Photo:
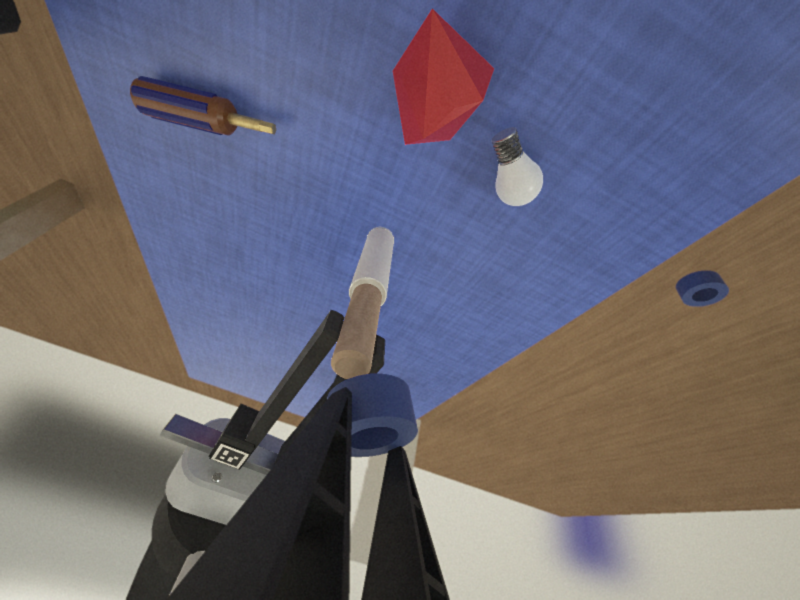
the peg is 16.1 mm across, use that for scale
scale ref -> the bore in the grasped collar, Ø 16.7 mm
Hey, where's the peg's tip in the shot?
(350, 368)
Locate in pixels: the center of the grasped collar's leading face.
(369, 396)
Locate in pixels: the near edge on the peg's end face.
(351, 357)
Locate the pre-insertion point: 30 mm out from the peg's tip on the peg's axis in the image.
(333, 438)
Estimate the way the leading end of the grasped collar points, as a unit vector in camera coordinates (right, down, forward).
[-0.16, -0.68, 0.72]
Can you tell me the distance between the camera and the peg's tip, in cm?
12.4 cm
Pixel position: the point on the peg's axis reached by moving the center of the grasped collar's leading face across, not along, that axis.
(344, 392)
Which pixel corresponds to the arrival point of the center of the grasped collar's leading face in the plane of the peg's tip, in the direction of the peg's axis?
(372, 372)
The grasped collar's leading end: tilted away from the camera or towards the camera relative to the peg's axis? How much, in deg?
9 deg towards
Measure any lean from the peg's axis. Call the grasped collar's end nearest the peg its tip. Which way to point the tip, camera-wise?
Away from the camera.
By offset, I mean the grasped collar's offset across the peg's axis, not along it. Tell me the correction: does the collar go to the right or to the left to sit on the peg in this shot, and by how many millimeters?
To the left, 9.0 millimeters
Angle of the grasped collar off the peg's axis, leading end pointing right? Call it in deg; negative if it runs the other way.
-13
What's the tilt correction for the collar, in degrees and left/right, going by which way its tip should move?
13° right
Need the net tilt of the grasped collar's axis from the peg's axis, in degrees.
16
